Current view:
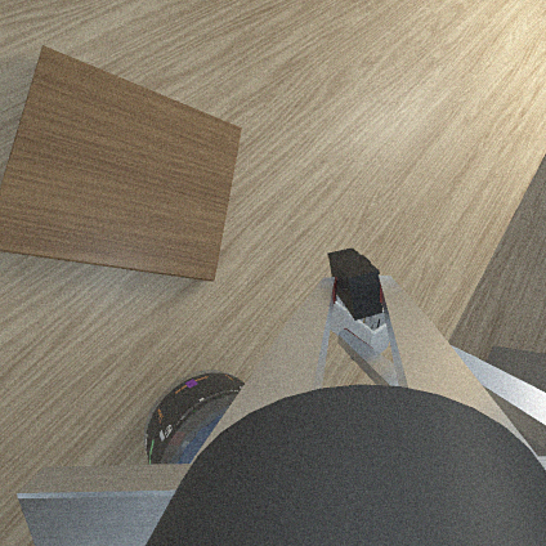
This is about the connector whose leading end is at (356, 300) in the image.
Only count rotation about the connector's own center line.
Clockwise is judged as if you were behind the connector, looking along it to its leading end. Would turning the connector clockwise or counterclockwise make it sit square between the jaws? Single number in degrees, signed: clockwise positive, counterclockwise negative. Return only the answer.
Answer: +18

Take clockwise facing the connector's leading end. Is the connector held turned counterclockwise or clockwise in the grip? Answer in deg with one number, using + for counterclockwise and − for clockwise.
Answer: -18

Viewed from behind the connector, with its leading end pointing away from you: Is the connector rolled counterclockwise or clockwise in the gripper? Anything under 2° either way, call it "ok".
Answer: Counterclockwise
